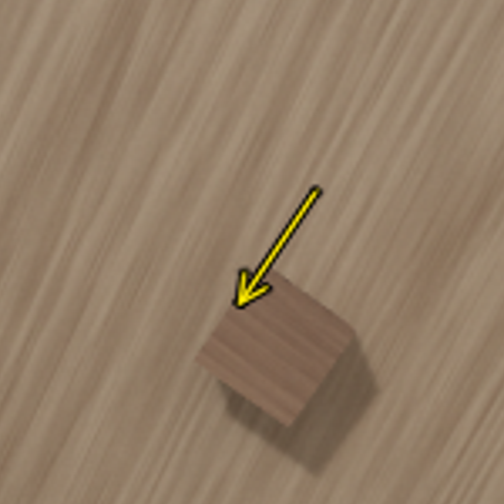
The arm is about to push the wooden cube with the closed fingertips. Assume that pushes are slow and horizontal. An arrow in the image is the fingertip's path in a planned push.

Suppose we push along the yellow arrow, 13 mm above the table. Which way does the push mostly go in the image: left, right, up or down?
down

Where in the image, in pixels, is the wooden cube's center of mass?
[277, 343]

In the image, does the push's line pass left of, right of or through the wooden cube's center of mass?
Left of it

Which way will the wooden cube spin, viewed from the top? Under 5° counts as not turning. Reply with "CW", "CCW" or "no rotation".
CCW
